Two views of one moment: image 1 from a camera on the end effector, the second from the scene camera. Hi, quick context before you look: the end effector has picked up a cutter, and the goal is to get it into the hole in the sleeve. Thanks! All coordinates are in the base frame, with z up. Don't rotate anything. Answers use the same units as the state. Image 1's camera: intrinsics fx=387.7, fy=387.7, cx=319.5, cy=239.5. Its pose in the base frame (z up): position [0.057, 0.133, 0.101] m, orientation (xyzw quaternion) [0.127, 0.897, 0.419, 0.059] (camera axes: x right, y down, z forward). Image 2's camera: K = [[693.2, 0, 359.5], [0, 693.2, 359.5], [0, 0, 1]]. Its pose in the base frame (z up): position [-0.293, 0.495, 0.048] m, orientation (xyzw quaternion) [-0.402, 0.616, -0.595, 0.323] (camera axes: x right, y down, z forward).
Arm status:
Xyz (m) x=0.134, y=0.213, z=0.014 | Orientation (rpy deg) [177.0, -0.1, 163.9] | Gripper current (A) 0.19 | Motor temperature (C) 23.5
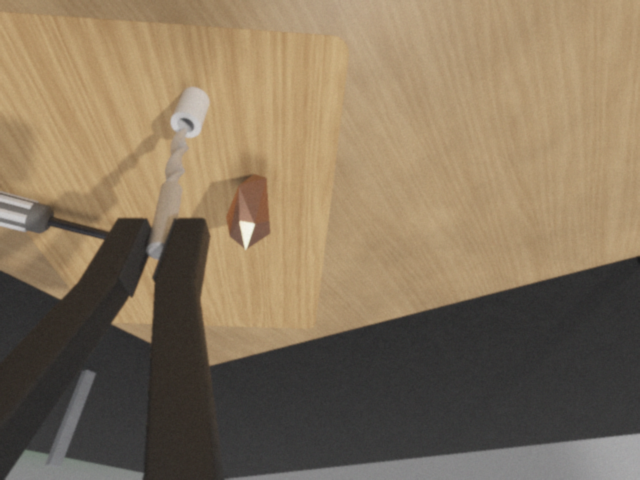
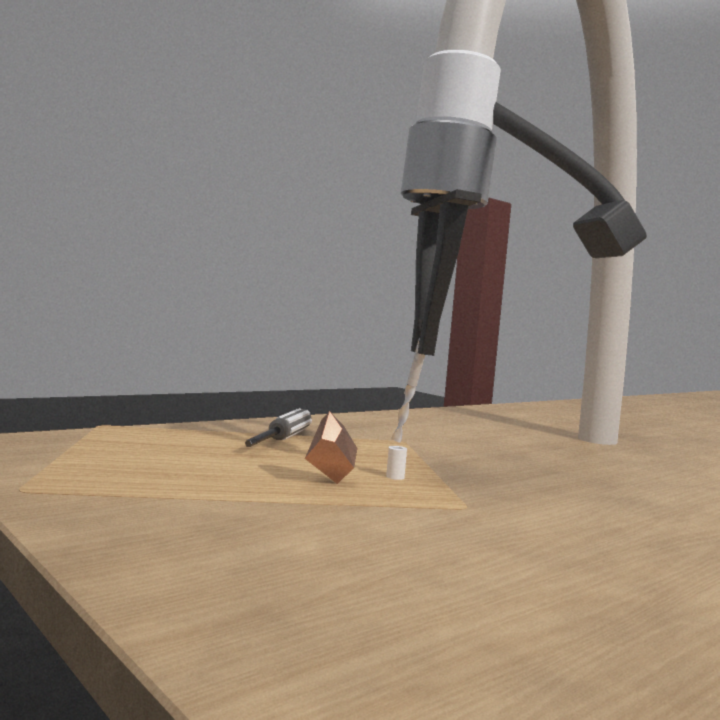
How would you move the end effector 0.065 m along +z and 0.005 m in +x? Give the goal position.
x=0.139, y=0.213, z=0.079
